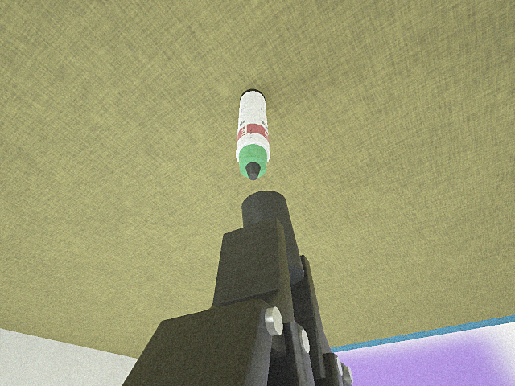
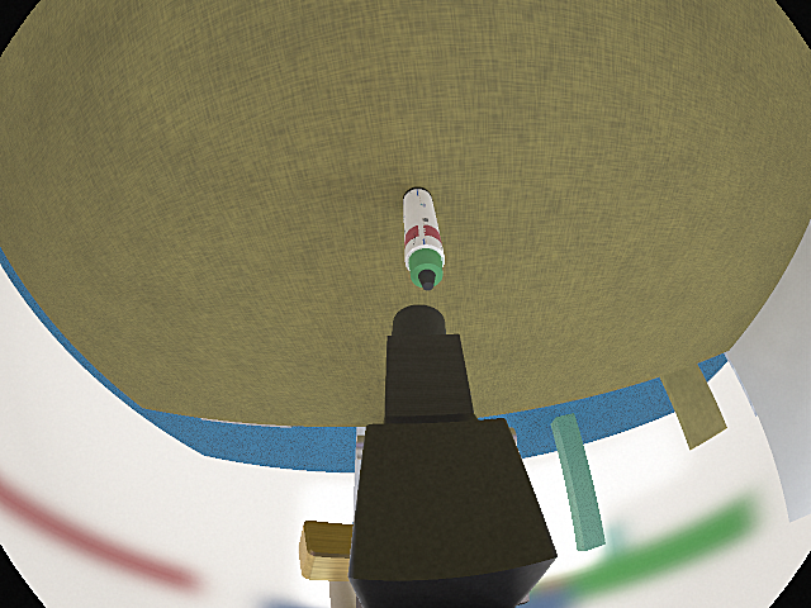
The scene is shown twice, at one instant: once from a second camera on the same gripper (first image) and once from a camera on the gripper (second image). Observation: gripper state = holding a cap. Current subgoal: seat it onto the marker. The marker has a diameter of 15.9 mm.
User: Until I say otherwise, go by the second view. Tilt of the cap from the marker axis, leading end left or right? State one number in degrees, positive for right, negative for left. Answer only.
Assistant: 3

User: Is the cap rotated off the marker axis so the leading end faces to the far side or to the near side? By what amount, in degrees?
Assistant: 6° to the far side

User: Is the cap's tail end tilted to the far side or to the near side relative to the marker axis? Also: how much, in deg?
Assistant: 6° to the near side

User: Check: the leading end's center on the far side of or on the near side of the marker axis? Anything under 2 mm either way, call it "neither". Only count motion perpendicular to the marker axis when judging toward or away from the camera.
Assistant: neither

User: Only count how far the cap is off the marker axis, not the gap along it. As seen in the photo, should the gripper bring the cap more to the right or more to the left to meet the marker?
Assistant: It should bring it more to the right.

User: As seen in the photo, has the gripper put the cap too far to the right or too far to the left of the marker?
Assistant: It has put it too far to the left.
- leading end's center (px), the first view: (263, 205)
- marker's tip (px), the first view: (253, 176)
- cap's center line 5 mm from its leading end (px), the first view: (265, 214)
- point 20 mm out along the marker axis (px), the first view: (253, 206)
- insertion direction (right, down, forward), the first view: [-0.02, -0.70, 0.71]
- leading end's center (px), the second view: (418, 324)
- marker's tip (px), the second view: (428, 286)
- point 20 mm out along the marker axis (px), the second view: (431, 321)
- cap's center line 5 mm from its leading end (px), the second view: (418, 333)
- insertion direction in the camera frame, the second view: [-0.02, -0.70, 0.71]
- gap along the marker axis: 21.3 mm
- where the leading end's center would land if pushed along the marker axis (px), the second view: (416, 286)
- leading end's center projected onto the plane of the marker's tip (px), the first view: (262, 173)

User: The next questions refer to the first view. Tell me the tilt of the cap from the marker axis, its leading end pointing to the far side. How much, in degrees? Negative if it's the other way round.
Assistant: -4
